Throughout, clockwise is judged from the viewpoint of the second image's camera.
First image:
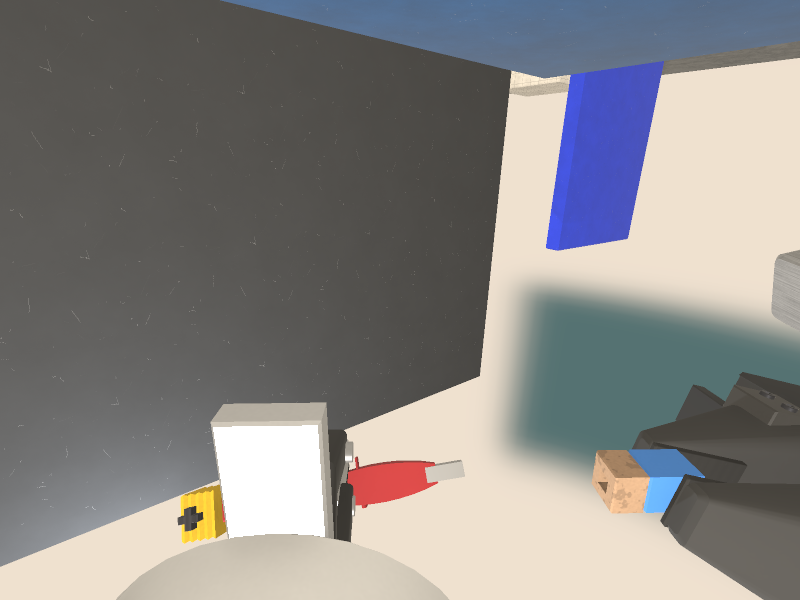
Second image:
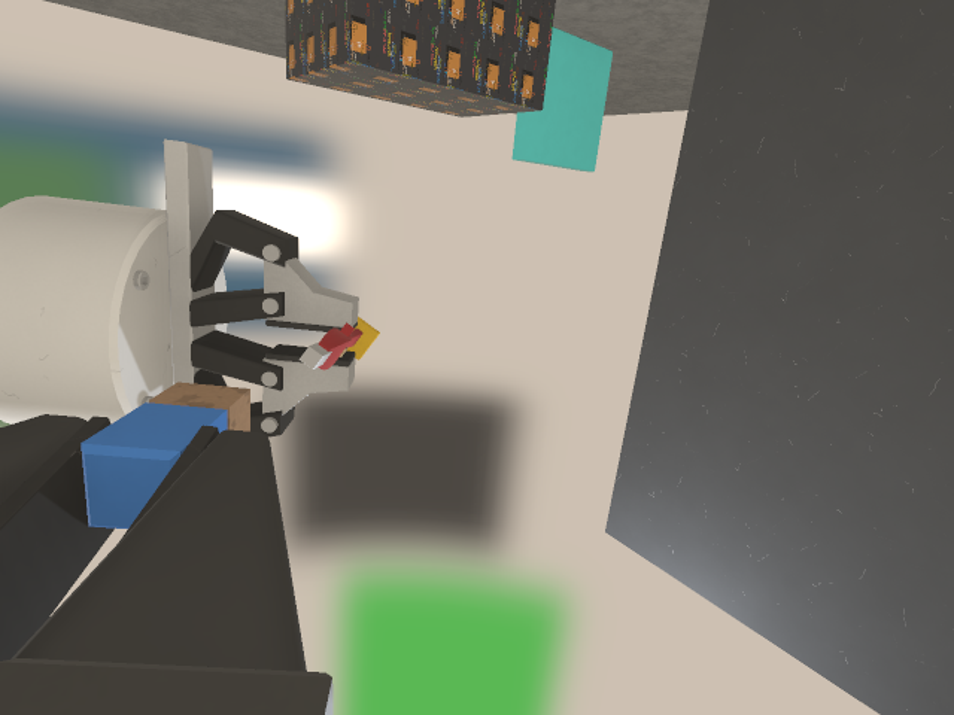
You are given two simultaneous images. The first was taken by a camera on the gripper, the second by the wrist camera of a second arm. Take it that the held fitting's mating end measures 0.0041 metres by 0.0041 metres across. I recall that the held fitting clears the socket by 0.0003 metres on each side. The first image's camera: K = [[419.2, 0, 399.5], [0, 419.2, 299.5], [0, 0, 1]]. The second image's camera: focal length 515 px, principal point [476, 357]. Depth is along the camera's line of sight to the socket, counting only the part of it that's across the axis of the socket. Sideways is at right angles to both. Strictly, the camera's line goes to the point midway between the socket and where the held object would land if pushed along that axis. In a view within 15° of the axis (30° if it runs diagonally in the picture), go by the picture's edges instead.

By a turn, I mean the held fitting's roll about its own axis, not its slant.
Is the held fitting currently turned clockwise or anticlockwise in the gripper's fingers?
Clockwise
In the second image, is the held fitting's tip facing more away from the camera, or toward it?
Toward
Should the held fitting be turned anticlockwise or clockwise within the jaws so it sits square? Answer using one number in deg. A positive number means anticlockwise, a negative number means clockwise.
31
